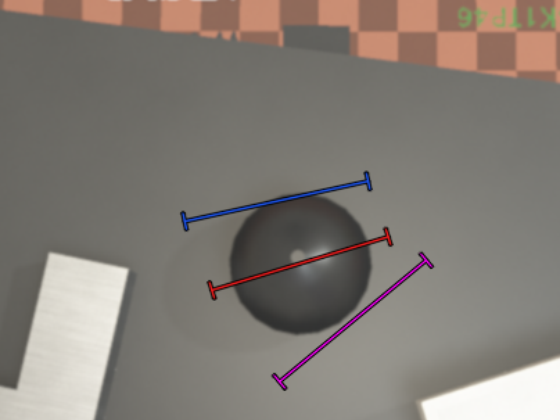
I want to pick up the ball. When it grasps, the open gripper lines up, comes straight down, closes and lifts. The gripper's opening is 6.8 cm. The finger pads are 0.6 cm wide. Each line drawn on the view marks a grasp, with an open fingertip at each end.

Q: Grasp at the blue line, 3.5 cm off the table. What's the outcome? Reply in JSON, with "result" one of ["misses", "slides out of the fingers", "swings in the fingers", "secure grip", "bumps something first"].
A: {"result": "slides out of the fingers"}
